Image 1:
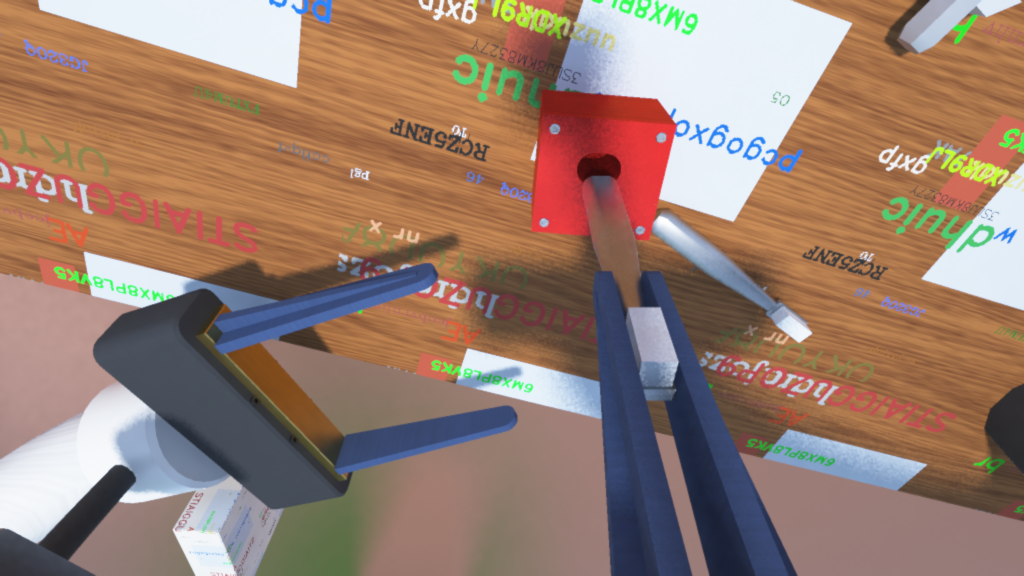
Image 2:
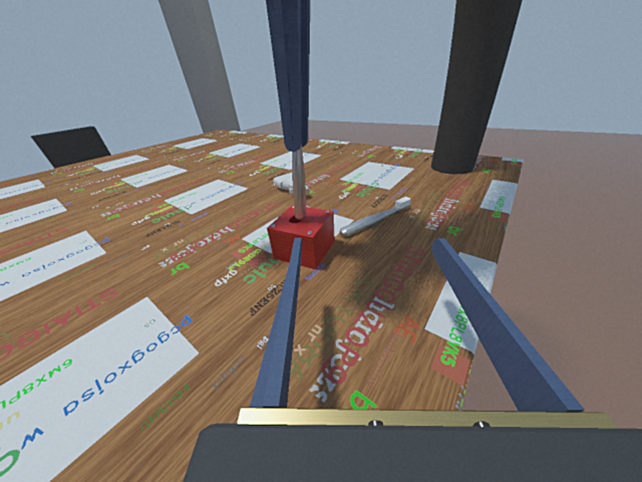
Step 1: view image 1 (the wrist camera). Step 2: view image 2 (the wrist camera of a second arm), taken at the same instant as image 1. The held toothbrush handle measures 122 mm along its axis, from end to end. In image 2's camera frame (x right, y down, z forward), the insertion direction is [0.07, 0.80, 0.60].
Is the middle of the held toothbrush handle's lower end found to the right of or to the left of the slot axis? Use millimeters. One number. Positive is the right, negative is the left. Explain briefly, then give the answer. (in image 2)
Leading end at [300, 218], slot at [296, 218]
Gap along the axis ≈ 1.7 mm
Pushed straight in, it lands at [301, 219]
Its miss has a component of 4.6 px to the right
Scale that way ≈ 0.91 px/mm
Offset = 4.6 / 0.91 = 5.1 mm
Final answer: 5.1

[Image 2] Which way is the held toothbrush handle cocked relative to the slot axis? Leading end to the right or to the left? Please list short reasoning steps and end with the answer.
Leading end at [300, 218]
50 mm back along its center line: [298, 172]
If it were straight, that would be at [294, 172]
The difference has a component of 3.6 px to the right
At about 1.04 px/mm, that's 3.6 / 1.04 = 3.5 mm
Its tail end leans asin(3.5 / 50) = 4° that way, so its leading end points to the left
Final answer: left

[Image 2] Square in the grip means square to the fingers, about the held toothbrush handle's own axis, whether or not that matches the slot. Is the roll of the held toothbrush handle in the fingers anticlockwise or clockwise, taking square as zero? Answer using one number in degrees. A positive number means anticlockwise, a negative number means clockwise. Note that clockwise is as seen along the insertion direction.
0

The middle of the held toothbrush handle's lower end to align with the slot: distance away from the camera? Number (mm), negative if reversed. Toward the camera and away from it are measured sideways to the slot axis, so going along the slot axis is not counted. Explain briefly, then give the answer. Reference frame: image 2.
Image 2: leading end at [300, 218], slot at [296, 218]
Image 1: leading end at [598, 183], slot at [598, 169]
Let g be the gap along the axis, d the offset away from image 2's camera, and s the offset to the right in image 2
s ≈ 5.0 mm
In image 2 it looks 0.2 mm out along the axis: 0.87 g + 0.49 d - 0.01 s = 0.2
In image 1 it looks -1.7 mm across the axis (right is positive): 0.99 d + 0.17 s = -1.7
Solving: g = 1.7 mm, d = -2.6 mm
Final answer: 2.6

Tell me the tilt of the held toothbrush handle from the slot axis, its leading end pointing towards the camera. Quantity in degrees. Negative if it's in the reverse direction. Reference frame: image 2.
-1

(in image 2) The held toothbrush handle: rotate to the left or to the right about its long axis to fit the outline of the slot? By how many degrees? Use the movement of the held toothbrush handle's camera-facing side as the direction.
4° left

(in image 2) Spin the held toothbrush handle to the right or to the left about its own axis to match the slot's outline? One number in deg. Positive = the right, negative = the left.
-4

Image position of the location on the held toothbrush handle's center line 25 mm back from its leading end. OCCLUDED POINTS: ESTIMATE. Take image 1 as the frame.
[606, 211]

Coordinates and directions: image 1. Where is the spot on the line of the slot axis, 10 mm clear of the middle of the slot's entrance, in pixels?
[601, 178]

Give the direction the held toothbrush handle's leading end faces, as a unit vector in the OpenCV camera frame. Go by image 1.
[0.01, -0.61, 0.79]

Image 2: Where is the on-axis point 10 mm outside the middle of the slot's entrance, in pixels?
[295, 210]

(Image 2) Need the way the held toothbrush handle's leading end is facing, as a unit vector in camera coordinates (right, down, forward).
[0.01, 0.80, 0.60]

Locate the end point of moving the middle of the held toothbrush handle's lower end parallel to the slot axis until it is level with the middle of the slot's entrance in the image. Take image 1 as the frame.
[598, 181]

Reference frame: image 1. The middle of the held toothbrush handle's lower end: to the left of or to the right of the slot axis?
left

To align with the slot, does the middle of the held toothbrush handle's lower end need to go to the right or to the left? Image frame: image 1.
right

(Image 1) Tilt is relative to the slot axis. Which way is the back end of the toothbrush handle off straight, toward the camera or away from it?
Away from the camera, by 4°.

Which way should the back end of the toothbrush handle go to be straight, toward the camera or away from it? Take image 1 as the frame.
Toward the camera, by 4°.
